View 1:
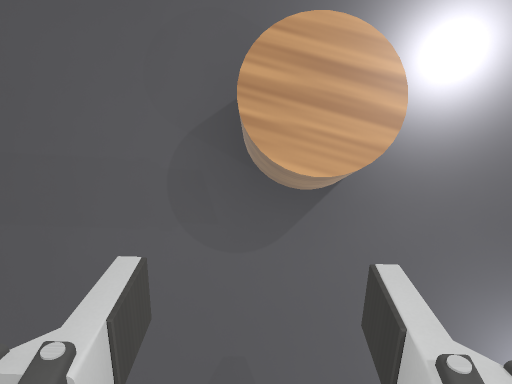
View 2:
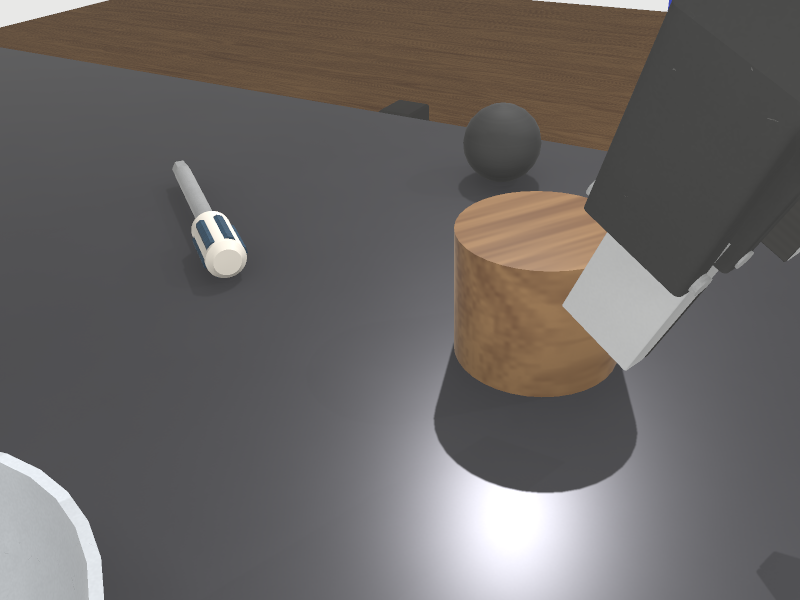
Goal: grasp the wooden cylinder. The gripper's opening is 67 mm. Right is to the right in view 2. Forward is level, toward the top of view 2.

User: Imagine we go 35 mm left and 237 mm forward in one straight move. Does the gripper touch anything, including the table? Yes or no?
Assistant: No
